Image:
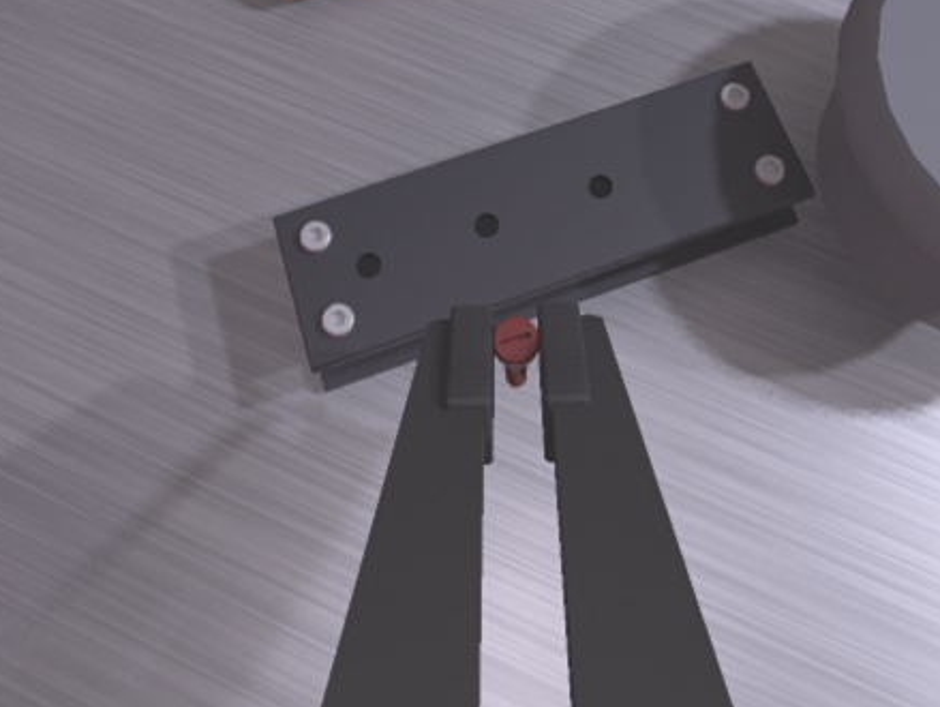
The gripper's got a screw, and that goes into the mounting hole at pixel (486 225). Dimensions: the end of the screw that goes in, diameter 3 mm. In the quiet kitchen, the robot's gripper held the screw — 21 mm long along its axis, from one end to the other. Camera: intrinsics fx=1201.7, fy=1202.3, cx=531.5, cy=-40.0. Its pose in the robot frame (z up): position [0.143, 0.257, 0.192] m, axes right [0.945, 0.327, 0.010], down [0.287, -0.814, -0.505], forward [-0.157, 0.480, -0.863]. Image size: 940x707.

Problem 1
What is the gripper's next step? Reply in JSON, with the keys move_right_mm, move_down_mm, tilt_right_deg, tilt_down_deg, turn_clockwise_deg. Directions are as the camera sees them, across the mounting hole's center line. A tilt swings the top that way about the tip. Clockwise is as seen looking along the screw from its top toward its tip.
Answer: {"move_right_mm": -4.6, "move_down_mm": -23.5, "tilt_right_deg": 0, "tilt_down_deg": 0, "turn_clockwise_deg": 0}

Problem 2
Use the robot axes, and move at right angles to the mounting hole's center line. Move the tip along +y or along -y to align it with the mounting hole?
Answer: +y

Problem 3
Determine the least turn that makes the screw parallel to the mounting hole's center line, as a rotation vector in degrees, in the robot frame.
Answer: [0, 0, 0]

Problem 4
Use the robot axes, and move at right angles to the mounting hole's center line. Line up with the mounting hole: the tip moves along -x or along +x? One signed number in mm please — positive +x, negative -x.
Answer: -12

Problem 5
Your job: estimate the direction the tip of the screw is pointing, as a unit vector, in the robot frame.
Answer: [0.00, 0.00, -1.00]

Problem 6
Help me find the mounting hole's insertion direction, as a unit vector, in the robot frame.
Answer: [0.00, 0.00, -1.00]

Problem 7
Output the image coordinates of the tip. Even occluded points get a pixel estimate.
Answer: x=516, y=376

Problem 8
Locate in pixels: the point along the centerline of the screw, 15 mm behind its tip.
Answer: x=515, y=351

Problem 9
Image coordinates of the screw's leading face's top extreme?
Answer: x=516, y=365

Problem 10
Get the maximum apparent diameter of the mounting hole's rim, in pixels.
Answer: 25

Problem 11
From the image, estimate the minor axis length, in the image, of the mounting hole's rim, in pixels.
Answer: 24

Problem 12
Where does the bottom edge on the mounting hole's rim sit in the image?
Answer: x=486, y=237

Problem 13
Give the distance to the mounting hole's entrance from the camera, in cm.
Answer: 18.5 cm

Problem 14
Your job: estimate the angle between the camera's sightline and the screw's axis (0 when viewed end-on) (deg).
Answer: 11

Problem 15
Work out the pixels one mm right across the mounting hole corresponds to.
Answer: 6.6

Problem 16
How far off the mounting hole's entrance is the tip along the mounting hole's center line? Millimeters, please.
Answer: 8 mm

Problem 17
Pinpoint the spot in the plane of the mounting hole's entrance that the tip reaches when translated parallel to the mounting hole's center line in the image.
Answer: x=516, y=388

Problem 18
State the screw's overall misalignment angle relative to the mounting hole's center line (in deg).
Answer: 0
